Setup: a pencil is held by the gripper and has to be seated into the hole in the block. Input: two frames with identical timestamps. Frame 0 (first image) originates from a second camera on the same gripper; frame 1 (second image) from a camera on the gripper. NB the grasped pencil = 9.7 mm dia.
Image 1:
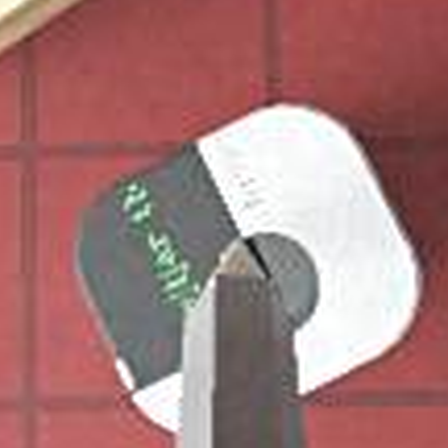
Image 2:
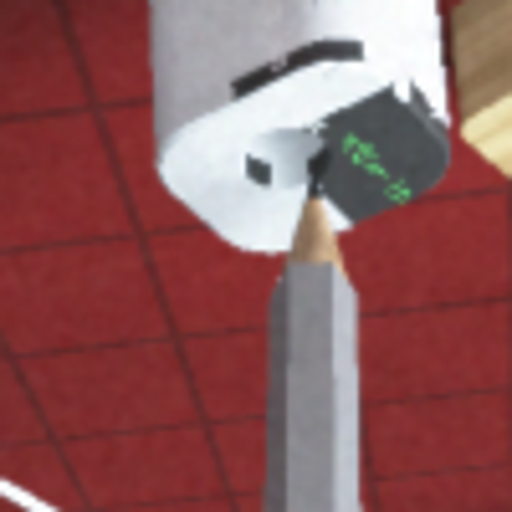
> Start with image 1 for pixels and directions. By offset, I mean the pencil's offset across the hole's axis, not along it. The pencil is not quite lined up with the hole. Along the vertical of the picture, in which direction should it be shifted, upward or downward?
Downward
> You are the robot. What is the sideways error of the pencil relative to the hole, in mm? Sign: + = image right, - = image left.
-2.9 mm
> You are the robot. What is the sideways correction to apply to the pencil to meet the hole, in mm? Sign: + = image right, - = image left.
+2.9 mm
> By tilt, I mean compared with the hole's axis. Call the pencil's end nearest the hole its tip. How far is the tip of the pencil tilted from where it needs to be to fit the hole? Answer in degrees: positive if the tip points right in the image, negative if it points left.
-2°
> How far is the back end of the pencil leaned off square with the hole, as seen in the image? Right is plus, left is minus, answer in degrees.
2°
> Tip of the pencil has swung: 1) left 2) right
1
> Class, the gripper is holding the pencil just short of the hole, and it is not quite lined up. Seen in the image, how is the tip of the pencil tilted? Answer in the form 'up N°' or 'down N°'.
up 18°
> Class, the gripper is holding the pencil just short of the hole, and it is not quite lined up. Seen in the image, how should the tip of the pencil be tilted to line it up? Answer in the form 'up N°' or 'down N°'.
down 18°
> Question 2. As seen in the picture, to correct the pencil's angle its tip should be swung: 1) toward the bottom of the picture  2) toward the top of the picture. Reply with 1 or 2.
1
